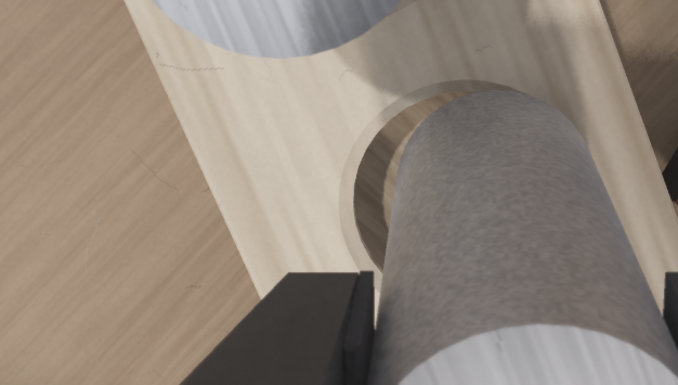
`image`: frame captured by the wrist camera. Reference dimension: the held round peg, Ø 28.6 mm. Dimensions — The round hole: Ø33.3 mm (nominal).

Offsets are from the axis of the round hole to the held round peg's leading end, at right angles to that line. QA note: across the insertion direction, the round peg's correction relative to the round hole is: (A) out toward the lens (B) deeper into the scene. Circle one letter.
B
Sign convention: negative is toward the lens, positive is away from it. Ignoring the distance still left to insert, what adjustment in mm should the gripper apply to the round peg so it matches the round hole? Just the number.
3
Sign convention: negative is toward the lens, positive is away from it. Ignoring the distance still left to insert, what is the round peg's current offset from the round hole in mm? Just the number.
-3
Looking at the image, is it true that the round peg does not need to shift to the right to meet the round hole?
Yes
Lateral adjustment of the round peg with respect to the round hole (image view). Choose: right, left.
Left
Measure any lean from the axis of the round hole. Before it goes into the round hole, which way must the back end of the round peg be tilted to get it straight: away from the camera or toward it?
The back end must be tilted 3° toward the camera.
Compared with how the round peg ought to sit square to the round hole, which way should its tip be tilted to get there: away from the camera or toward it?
Away from the camera
